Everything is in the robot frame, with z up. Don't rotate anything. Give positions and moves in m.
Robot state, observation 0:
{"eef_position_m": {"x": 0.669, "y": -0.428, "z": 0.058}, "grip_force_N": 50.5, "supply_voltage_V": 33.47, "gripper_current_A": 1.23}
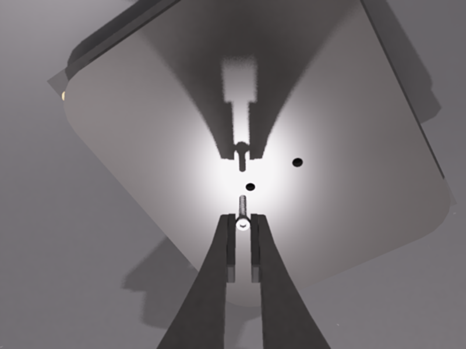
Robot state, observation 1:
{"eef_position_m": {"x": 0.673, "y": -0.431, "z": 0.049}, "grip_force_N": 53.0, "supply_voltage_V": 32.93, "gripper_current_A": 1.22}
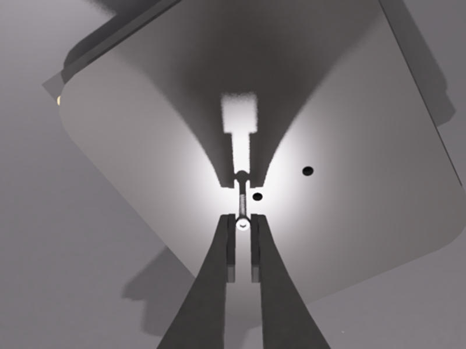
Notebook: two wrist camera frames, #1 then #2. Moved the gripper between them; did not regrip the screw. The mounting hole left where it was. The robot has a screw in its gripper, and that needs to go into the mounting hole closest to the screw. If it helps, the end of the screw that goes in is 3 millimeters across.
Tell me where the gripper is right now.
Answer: {"x": 0.673, "y": -0.431, "z": 0.049}
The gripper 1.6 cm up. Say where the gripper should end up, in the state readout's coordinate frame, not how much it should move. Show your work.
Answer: Now at {"x": 0.673, "y": -0.431, "z": 0.049}
Move by {"x": 0.000, "y": 0.000, "z": 0.016}
x: 0.673 + 0.000 = 0.673
y: -0.431 + 0.000 = -0.431
z: 0.049 + 0.016 = 0.065
So: {"x": 0.673, "y": -0.431, "z": 0.065}
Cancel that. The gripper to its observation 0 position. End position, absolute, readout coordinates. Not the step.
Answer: {"x": 0.669, "y": -0.428, "z": 0.058}
